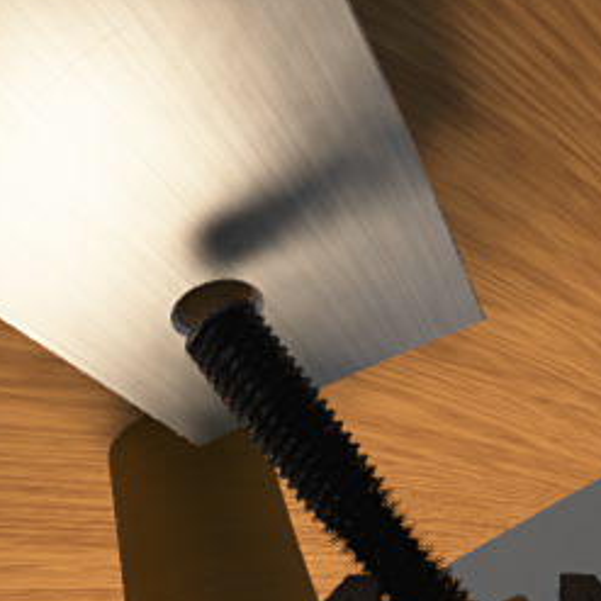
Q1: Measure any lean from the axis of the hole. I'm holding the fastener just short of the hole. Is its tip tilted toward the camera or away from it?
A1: Toward the camera.
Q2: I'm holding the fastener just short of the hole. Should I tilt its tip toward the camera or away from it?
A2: Away from the camera.
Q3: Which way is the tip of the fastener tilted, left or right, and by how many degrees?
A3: Left, 22.9 degrees
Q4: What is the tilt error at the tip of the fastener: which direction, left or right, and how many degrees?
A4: Left, 22.9°
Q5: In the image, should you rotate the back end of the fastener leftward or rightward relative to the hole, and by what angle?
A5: Leftward, 22.9°
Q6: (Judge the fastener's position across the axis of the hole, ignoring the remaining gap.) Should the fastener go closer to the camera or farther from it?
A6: Farther
